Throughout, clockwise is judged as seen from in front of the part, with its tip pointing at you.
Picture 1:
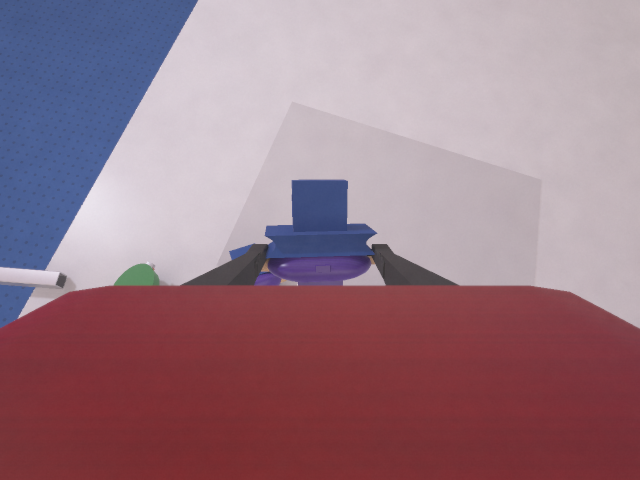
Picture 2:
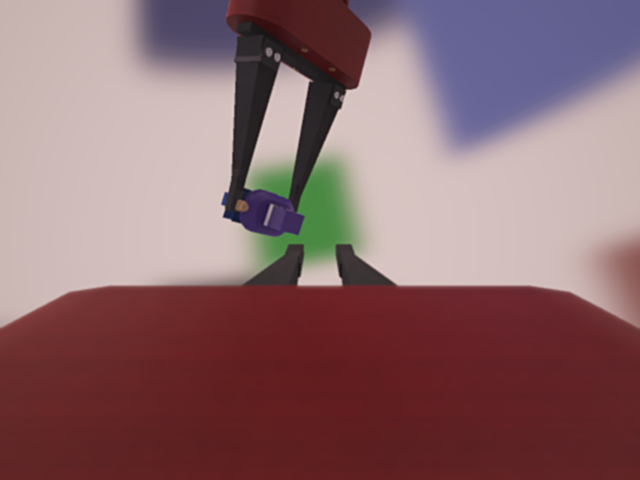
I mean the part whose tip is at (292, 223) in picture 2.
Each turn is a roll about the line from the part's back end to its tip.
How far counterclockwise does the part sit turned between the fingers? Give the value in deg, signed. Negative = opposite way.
-6
